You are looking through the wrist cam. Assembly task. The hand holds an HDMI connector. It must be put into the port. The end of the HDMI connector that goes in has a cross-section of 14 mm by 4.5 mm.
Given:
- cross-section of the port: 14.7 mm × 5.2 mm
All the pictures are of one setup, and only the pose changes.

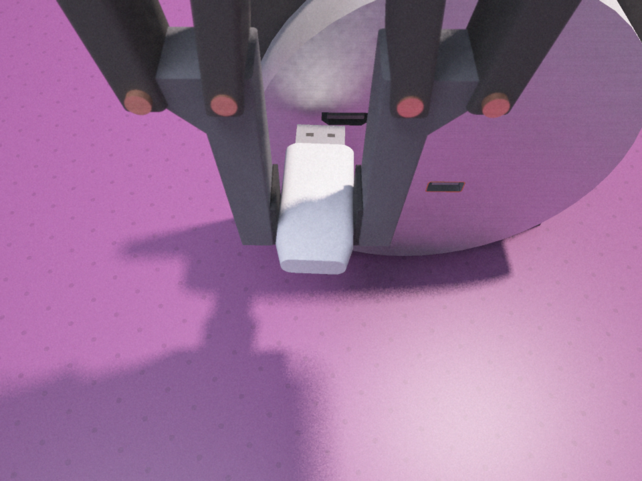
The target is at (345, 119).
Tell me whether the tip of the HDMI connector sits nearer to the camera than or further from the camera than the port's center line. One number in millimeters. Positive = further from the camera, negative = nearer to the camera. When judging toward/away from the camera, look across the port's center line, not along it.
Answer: -1
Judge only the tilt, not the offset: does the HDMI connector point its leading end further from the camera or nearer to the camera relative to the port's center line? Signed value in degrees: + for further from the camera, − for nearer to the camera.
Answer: 1

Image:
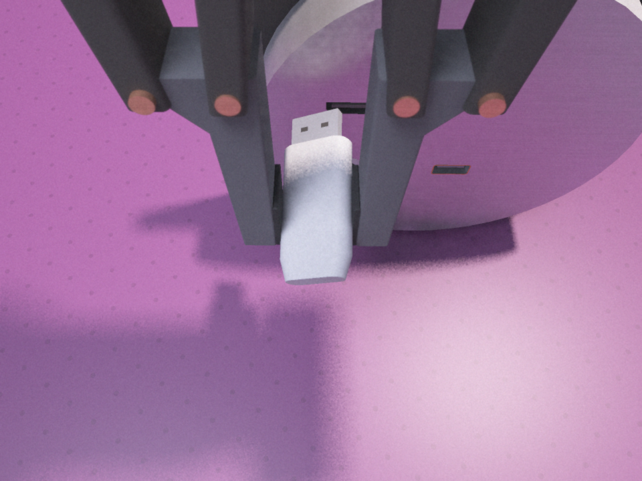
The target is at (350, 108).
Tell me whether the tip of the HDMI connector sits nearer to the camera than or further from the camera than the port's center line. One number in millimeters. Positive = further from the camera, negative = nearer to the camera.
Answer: -9
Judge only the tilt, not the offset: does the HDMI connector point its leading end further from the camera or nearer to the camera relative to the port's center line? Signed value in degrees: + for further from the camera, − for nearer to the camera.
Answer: -9

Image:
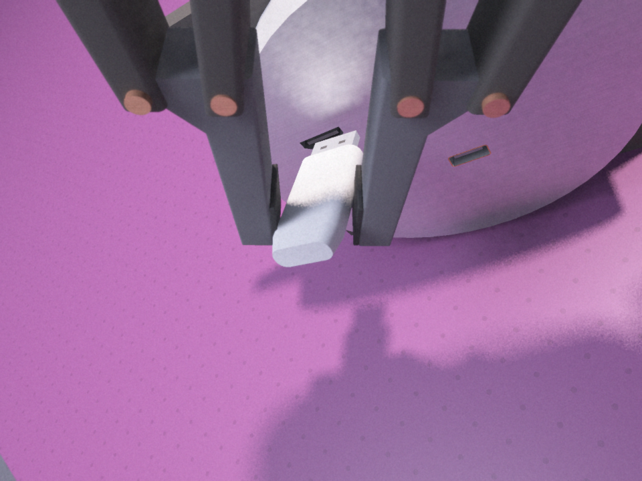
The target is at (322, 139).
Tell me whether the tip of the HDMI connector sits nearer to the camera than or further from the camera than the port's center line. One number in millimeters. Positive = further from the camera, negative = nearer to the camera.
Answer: -8
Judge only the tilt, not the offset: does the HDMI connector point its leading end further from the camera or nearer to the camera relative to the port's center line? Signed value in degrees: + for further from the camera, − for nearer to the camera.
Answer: 12

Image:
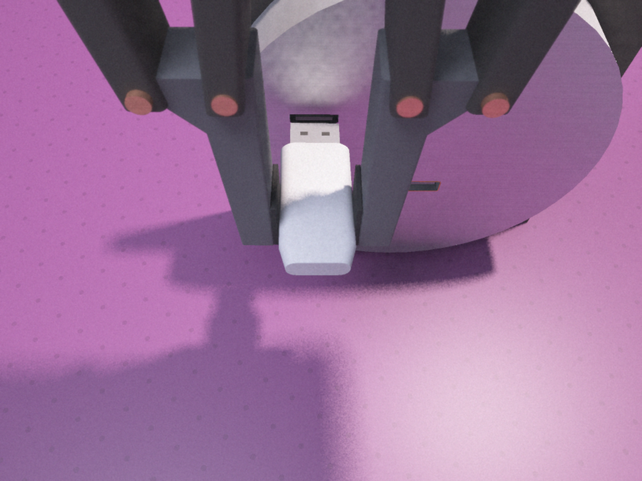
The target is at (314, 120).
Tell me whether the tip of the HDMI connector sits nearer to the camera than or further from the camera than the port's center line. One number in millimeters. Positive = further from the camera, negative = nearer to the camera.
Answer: -2
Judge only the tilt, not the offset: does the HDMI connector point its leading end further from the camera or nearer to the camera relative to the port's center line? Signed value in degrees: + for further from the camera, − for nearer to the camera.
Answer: 0
